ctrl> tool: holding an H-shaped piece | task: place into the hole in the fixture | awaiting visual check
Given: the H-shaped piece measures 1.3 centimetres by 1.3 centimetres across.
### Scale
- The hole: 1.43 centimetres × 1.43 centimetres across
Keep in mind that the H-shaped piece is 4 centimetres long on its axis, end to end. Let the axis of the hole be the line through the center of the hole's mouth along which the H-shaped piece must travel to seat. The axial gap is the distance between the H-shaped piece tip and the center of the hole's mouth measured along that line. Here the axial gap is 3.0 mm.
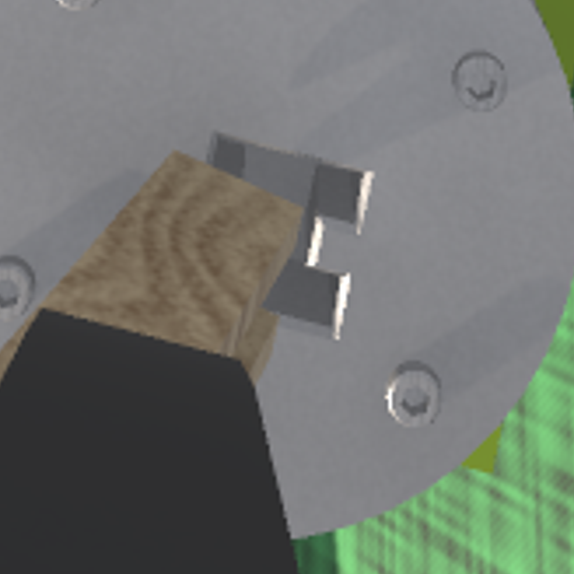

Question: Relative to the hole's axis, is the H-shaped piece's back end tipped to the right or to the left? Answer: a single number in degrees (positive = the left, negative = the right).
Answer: 18
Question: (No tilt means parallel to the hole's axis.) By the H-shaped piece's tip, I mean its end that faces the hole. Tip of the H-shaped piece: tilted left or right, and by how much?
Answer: Right by 18°
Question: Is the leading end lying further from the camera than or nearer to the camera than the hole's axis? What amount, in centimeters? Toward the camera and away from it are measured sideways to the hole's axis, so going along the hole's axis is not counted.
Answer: nearer, 0.05 cm
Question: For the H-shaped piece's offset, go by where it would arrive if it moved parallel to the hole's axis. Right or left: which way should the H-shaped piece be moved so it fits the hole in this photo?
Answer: right
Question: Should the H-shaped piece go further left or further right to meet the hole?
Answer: right
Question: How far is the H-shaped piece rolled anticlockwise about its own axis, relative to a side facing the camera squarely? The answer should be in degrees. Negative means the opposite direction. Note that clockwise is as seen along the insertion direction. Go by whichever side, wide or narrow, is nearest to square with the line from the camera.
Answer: 21
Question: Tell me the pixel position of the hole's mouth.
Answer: (274, 235)
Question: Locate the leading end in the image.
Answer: (224, 245)
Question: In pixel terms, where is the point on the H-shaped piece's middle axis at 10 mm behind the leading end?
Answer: (183, 306)
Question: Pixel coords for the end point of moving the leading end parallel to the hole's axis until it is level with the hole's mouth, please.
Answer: (226, 225)
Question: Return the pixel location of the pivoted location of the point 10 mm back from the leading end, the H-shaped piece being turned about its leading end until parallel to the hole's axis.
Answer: (218, 319)
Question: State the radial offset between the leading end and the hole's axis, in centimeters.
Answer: 0.45 cm
